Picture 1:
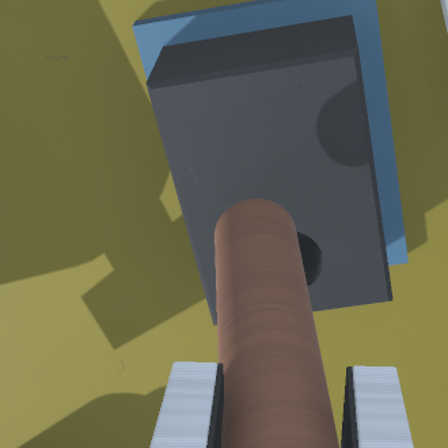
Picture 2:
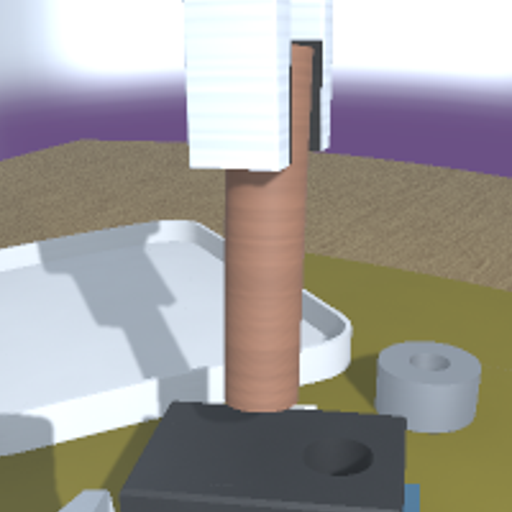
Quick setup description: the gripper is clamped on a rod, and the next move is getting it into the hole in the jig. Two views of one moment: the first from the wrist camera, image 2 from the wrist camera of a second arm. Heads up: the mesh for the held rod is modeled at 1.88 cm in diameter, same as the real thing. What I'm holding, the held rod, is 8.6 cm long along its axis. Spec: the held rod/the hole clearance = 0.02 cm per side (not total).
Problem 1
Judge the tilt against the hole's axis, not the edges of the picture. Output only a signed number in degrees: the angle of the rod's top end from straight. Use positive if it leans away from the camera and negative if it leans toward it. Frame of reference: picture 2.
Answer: 5.9
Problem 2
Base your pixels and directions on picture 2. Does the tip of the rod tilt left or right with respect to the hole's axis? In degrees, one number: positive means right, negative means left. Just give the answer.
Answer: -1.7
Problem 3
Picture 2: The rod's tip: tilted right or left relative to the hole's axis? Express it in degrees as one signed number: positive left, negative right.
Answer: +1.7
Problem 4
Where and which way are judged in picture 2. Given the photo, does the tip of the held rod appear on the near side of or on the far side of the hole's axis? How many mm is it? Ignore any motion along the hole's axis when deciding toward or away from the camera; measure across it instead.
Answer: near side, 1.0 mm
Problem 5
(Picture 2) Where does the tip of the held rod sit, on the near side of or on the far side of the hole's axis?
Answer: near side
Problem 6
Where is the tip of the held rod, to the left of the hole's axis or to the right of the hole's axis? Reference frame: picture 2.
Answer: left
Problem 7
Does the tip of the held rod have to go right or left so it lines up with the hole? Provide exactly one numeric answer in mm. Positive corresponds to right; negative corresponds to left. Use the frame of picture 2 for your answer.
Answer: +20.0
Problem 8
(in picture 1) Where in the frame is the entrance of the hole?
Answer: (286, 261)
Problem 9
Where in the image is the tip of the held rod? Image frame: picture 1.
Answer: (255, 234)
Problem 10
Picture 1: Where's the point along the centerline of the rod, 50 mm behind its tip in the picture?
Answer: (271, 377)
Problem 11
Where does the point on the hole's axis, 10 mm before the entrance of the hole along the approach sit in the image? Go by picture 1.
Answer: (286, 283)
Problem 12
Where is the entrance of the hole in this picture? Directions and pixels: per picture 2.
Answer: (338, 456)
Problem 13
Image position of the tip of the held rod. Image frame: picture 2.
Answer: (261, 398)
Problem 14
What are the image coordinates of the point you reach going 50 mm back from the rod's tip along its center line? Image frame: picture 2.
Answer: (265, 199)
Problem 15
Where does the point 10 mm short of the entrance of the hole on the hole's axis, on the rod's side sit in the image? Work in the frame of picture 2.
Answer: (339, 423)
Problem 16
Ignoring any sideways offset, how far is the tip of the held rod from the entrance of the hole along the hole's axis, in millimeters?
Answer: 17.7 mm
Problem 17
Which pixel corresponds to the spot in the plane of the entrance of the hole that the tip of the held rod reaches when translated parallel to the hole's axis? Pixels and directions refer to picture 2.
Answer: (262, 457)
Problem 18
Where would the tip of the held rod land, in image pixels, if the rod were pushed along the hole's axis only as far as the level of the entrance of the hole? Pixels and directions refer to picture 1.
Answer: (258, 198)
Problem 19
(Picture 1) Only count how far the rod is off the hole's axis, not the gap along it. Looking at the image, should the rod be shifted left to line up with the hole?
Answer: No
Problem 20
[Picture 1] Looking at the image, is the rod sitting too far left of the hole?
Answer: Yes
